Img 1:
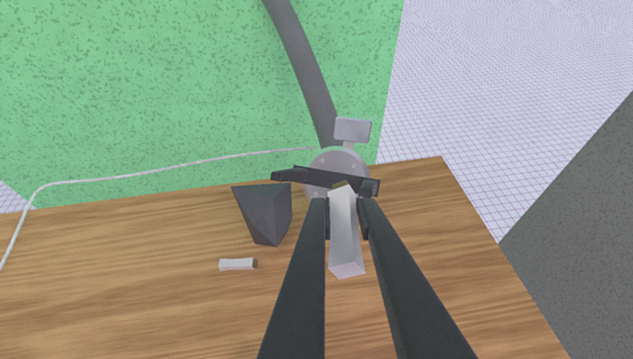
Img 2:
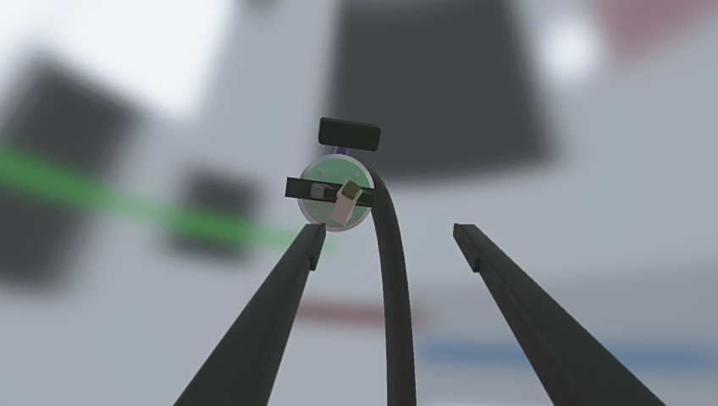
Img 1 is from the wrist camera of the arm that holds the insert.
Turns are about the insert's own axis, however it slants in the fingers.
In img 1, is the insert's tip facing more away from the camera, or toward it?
Away
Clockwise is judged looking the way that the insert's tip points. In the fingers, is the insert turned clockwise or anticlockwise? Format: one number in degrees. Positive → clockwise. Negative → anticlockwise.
-27
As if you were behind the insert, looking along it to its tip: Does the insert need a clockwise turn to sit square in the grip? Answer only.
Yes
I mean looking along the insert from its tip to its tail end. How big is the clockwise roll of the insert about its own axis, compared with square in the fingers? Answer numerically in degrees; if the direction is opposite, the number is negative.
+27
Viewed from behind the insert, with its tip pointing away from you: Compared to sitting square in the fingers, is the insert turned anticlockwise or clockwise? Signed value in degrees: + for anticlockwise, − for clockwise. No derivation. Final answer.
+27
